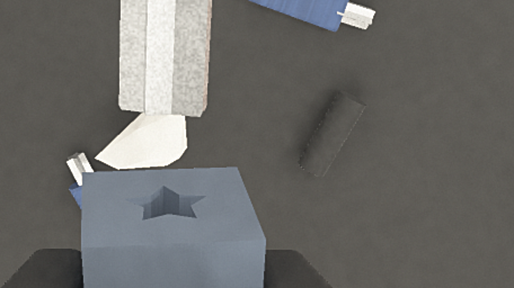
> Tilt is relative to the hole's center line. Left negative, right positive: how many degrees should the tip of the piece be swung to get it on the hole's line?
2°

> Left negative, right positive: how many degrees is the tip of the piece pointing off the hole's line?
-2°

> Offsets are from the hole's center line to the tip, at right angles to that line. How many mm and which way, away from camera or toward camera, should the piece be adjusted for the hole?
5.1 mm away from the camera.

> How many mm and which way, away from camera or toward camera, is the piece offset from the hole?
5.1 mm toward the camera.

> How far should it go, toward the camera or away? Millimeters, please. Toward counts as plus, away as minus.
-5.1 mm

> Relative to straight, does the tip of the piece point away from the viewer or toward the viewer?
toward

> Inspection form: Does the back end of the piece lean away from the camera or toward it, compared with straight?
The back end leans 12° away from the camera.
